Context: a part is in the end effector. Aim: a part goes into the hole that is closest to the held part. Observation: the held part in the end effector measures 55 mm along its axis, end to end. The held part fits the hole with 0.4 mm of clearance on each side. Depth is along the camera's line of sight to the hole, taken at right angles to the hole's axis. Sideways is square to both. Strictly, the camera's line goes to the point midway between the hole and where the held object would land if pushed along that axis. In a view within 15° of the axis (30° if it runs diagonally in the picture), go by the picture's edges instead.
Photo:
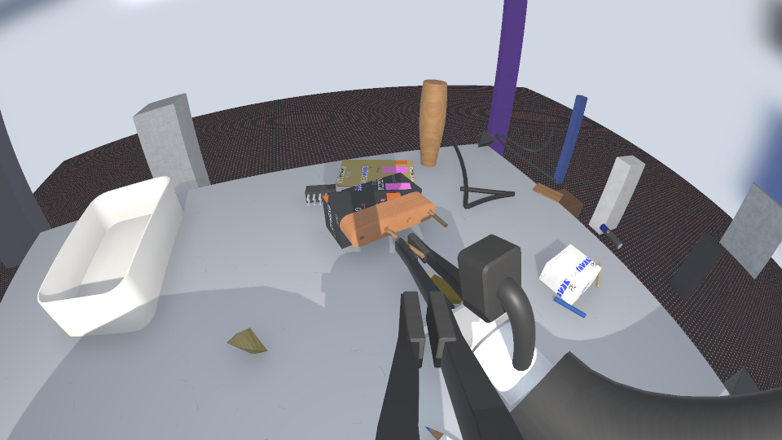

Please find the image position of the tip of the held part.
[387, 230]
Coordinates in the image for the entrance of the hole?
[386, 228]
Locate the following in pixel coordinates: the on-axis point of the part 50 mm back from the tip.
[419, 253]
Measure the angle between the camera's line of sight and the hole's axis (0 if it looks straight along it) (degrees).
49°
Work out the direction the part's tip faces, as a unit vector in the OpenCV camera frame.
[-0.61, -0.40, 0.68]
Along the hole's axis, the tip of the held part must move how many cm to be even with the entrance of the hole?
0.15 cm
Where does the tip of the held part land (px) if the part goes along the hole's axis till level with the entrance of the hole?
[386, 230]
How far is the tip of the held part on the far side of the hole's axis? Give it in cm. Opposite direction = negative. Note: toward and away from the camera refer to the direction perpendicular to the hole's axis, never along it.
+0.17
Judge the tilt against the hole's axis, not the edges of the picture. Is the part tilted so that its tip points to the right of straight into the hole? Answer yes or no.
no
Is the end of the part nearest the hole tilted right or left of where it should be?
left
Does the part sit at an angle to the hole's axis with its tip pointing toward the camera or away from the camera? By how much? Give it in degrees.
Away, 2°
